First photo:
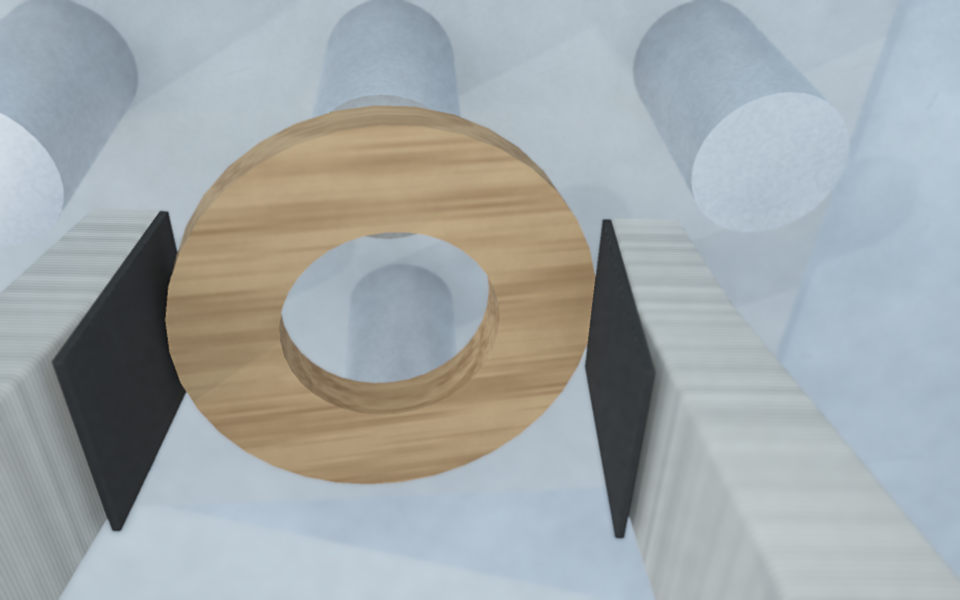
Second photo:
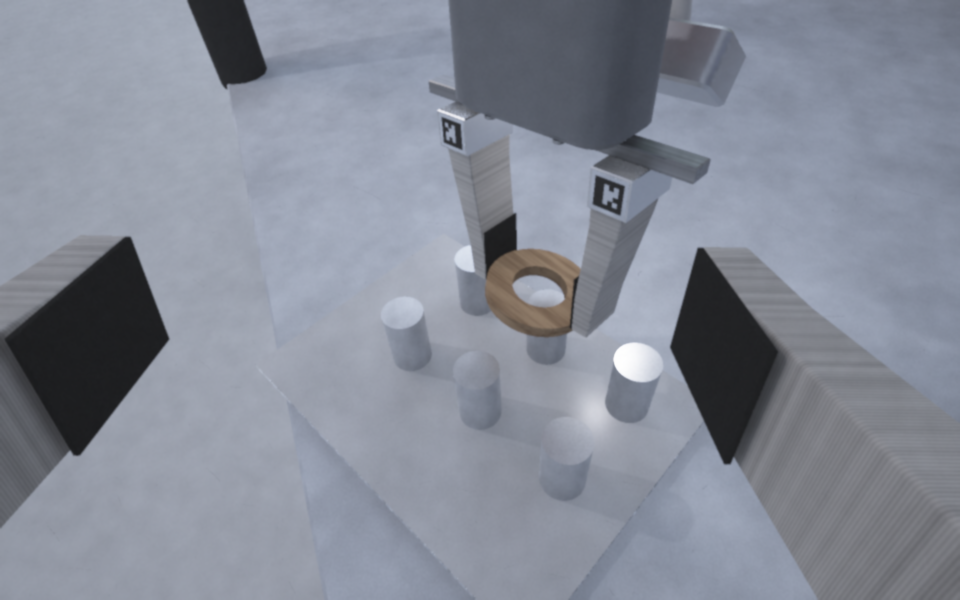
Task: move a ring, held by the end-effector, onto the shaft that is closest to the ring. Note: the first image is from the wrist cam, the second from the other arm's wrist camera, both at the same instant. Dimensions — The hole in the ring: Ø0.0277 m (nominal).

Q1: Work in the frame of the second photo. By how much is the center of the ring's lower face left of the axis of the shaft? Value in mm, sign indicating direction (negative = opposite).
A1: +6.1

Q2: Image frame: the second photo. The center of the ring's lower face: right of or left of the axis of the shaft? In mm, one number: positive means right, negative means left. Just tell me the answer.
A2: -6.1

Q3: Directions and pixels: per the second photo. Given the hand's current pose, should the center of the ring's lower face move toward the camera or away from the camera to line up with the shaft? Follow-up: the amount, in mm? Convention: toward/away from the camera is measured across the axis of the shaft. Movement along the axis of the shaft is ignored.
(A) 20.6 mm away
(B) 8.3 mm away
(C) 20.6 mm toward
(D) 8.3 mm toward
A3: B

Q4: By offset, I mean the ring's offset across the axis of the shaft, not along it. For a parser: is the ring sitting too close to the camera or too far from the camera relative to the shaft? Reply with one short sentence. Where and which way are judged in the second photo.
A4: It is too close to the camera.

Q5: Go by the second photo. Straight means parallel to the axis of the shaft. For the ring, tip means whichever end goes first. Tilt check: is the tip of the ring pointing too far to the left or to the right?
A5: left

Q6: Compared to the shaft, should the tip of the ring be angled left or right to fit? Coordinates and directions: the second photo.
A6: Right.
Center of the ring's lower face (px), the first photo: [387, 300]
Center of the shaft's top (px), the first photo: [385, 171]
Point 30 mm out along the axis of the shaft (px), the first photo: [378, 304]
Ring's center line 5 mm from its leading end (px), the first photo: [390, 321]
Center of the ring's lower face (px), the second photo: [537, 295]
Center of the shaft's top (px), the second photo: [548, 305]
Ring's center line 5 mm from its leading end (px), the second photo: [539, 288]
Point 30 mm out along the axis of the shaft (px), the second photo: [551, 265]
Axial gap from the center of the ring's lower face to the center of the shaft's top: 16.4 mm
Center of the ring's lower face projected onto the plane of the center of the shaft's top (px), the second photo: [536, 316]
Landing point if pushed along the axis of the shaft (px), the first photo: [389, 232]

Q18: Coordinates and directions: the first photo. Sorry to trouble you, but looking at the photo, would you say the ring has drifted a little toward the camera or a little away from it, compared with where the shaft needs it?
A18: away

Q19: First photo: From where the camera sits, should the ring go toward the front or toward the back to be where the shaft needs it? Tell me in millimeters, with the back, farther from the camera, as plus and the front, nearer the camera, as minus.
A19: -10.3 mm
